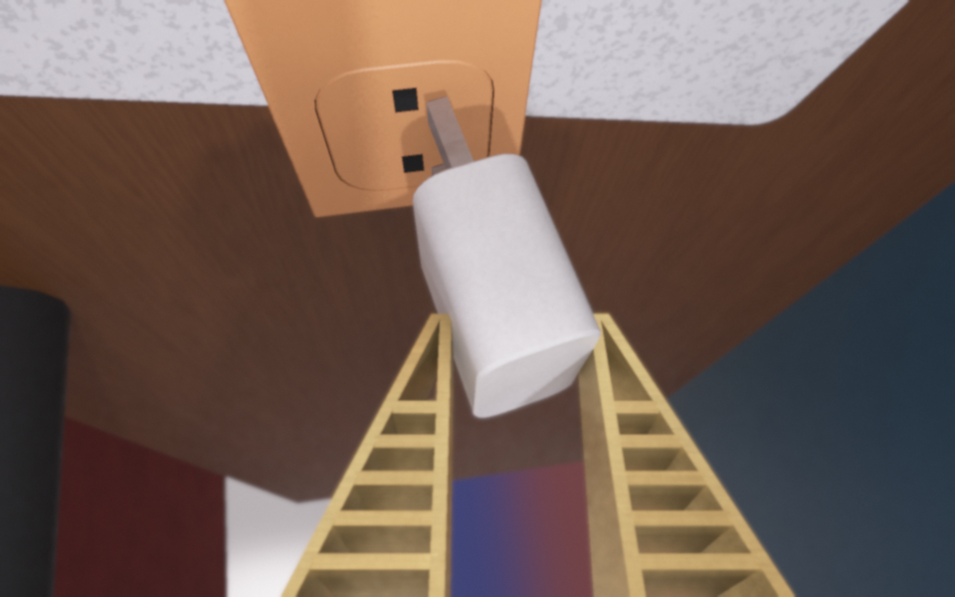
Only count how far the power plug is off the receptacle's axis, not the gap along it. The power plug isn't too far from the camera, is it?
No, it isn't.
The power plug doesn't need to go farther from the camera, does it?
Yes, it does.
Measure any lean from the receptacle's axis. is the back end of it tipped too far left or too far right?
right
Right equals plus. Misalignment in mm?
5.5 mm
